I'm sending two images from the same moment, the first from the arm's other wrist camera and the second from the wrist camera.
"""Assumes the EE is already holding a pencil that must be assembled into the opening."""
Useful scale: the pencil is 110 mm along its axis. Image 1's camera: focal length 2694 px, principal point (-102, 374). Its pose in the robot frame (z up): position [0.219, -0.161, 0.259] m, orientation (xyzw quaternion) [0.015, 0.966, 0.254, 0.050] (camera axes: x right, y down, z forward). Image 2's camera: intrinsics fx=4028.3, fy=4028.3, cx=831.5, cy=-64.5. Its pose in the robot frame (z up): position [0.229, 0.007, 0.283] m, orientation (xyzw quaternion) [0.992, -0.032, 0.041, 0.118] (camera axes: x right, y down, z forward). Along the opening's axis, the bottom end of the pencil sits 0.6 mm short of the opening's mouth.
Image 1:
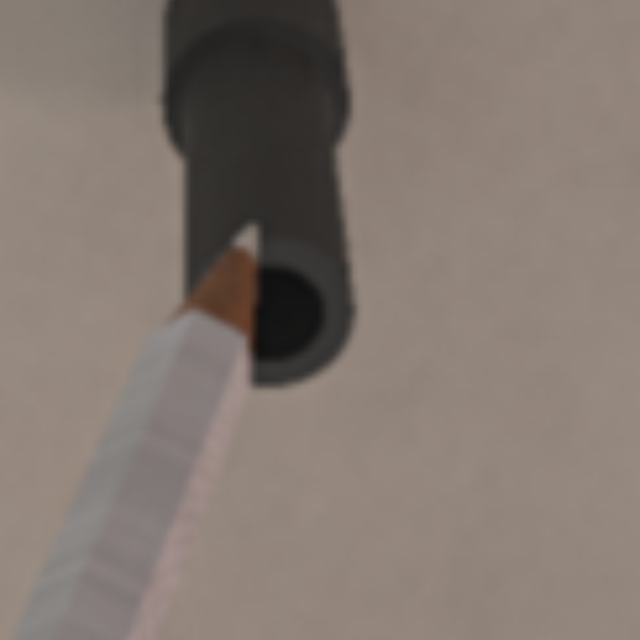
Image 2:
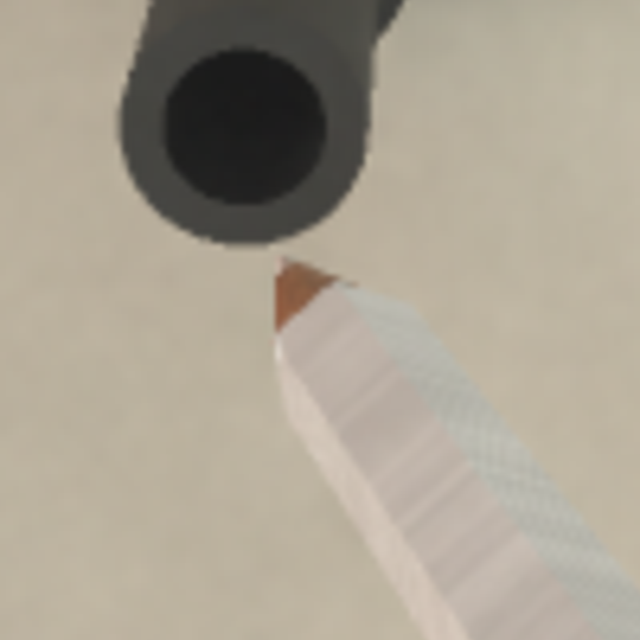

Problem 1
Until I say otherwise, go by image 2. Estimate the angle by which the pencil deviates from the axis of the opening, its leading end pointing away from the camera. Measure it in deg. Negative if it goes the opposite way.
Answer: +5
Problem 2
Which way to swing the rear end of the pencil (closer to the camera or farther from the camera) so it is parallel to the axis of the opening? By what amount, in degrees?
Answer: 5° farther
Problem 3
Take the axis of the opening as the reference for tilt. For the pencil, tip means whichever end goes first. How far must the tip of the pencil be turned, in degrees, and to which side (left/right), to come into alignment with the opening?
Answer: 12 degrees, right
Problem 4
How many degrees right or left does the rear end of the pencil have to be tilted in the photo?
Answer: 12° left.
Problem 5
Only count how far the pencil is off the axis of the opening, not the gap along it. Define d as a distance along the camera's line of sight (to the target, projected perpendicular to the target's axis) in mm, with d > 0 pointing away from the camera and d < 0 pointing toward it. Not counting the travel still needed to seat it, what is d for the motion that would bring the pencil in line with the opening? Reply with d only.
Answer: -7
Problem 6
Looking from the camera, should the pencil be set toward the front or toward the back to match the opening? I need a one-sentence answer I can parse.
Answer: It should be set toward the front.
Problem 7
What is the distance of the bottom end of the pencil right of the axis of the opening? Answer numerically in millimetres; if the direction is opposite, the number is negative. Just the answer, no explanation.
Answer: +3
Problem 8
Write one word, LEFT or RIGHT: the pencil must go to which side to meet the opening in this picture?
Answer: LEFT
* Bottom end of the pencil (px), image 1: (252, 230)
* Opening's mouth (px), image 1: (268, 314)
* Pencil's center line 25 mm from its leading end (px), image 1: (185, 392)
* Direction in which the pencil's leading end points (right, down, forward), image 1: [0.30, -0.52, 0.80]
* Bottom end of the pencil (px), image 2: (281, 263)
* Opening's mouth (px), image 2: (244, 127)
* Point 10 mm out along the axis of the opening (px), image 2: (234, 178)
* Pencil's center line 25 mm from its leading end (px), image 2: (366, 383)
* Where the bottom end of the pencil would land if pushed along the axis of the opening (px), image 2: (281, 260)
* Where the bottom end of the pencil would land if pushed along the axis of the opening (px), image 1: (252, 227)
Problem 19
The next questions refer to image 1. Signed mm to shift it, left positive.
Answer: -1 mm
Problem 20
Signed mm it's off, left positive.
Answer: 1 mm
